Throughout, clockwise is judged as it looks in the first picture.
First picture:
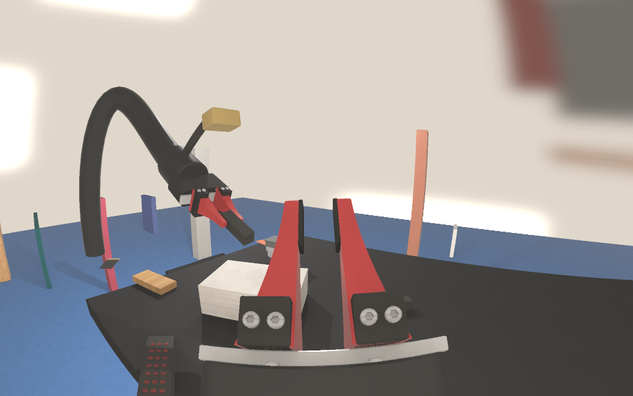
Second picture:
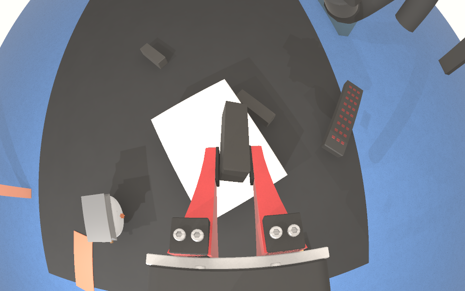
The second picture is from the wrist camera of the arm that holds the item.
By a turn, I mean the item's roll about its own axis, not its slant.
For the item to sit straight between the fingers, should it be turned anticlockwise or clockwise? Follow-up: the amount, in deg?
Clockwise, 14.1 degrees

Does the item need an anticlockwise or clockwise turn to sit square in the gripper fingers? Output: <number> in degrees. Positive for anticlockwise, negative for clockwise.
-14.1
